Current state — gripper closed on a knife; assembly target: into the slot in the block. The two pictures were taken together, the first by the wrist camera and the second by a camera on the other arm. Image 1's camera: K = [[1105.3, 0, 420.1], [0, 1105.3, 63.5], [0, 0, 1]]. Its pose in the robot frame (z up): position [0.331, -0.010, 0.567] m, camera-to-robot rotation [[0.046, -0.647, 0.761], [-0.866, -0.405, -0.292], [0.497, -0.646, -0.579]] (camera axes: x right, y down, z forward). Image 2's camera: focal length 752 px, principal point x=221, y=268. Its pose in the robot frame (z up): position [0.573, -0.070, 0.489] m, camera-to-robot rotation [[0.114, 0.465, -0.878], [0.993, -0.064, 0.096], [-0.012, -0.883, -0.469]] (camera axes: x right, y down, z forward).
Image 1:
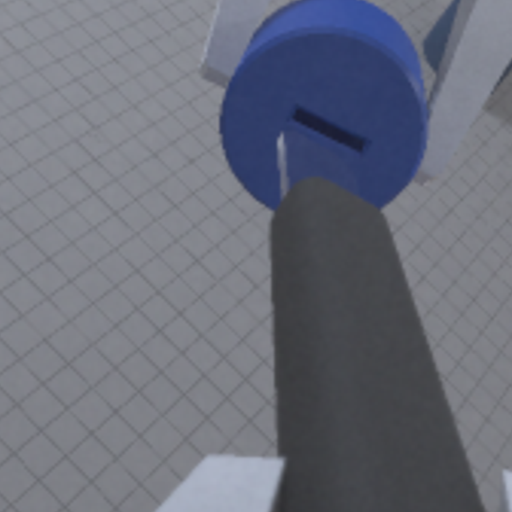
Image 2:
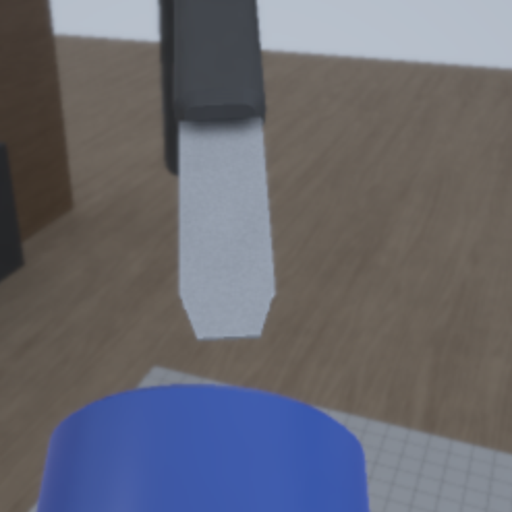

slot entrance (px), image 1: x=328, y=131
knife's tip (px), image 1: x=313, y=144
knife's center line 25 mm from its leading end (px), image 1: x=321, y=185
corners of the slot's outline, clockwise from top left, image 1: x=297, y=109, x=366, y=143, x=360, y=154, x=291, y=120
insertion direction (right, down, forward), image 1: [-0.04, -0.26, 0.97]
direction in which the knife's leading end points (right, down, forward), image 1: [-0.14, -0.20, 0.97]
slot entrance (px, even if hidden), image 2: x=199, y=454
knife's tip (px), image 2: x=228, y=338
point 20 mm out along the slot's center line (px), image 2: x=206, y=333
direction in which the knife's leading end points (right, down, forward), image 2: [0.03, 0.85, -0.53]
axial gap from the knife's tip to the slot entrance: 18.0 mm
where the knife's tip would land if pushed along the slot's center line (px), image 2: x=224, y=449
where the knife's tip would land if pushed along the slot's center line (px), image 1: x=318, y=115
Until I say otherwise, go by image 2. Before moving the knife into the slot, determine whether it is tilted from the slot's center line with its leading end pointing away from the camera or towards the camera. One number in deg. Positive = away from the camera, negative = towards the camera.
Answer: 6
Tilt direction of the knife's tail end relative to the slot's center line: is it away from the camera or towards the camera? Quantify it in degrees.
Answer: 6° towards
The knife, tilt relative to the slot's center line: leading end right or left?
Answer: right
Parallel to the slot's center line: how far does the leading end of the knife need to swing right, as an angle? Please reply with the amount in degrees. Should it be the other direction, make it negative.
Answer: -4
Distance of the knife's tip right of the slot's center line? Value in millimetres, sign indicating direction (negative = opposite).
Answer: 3.5
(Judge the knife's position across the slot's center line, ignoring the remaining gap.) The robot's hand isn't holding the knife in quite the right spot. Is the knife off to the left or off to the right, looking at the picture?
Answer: It's off to the right.
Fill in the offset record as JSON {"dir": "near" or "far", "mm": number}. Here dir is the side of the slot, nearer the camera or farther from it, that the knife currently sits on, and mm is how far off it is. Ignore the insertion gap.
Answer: {"dir": "near", "mm": 2.1}
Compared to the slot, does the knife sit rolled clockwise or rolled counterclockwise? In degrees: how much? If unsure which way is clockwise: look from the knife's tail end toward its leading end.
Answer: 5° clockwise
